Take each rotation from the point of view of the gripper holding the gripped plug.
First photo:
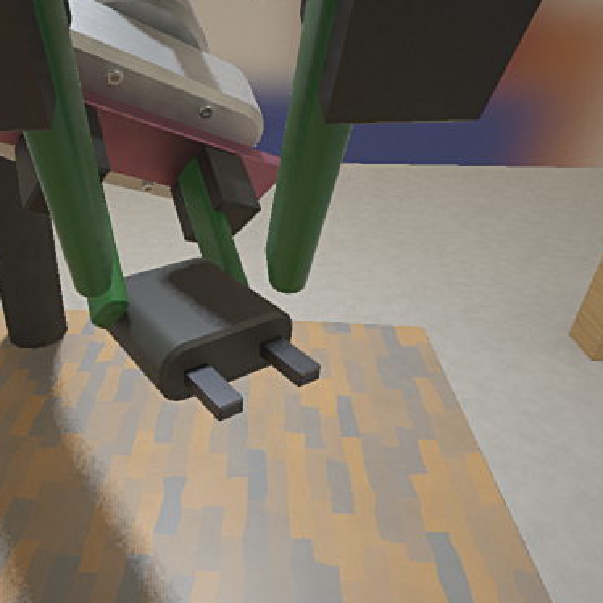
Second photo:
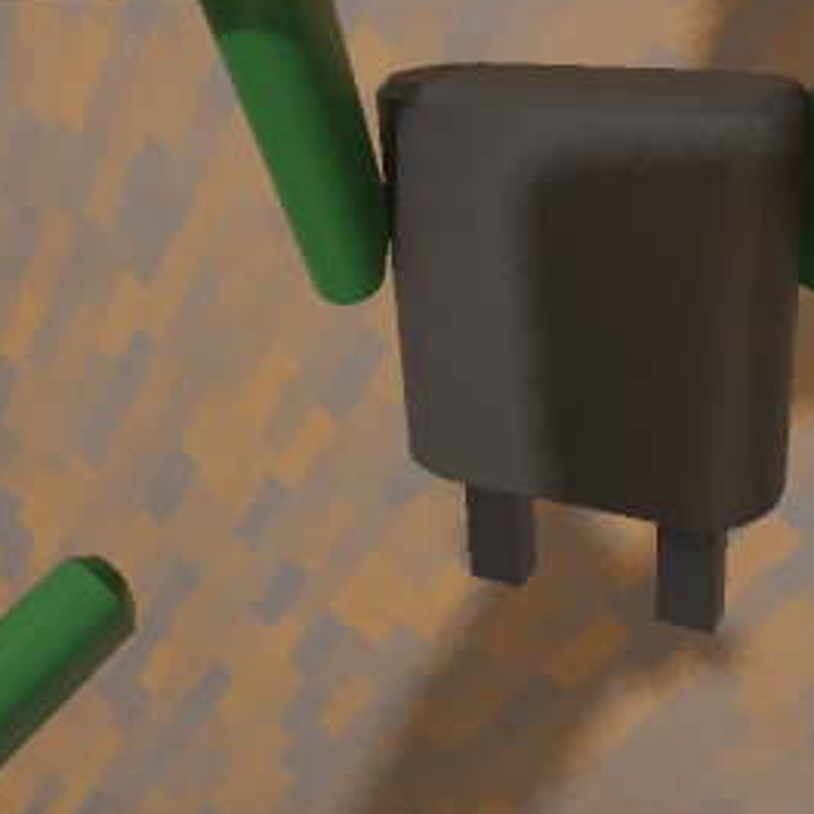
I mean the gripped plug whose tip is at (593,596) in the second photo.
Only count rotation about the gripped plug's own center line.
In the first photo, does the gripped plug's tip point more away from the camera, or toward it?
toward
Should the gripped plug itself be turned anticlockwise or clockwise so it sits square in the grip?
anticlockwise
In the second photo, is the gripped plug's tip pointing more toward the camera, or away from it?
away
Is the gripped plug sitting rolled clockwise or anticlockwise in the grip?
clockwise
